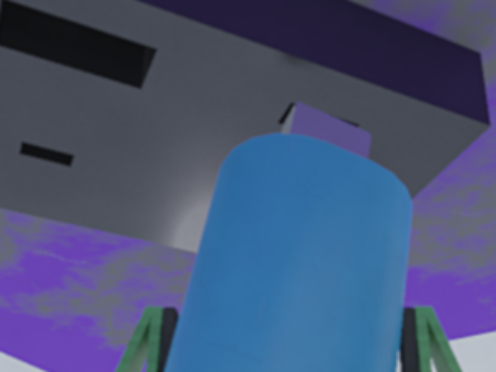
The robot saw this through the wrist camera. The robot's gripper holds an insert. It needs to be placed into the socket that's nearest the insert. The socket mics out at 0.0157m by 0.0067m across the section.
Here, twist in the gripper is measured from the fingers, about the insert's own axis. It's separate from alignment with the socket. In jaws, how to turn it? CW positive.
-22°

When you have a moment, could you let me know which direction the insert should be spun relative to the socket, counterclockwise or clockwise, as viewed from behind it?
Clockwise

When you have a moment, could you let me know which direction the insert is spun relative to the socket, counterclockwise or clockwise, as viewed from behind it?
Counterclockwise

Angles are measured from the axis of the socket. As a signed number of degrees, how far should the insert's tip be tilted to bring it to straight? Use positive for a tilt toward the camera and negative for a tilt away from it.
+7°

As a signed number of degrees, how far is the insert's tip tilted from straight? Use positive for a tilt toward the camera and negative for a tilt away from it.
-7°

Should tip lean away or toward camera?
toward

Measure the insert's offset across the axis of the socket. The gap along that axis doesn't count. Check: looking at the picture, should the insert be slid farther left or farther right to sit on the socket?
Farther left

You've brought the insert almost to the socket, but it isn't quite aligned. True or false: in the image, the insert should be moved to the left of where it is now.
True

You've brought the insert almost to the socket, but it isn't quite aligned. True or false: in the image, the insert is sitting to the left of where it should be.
False

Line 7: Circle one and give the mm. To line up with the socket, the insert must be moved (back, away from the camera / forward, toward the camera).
Back, away from the camera, 9.5 mm

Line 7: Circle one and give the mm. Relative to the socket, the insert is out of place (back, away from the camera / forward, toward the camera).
Forward, toward the camera, 9.5 mm

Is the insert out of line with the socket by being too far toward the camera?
Yes

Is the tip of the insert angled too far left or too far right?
Too far right

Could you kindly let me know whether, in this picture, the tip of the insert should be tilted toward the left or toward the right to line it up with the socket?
The tip should be tilted toward the left.
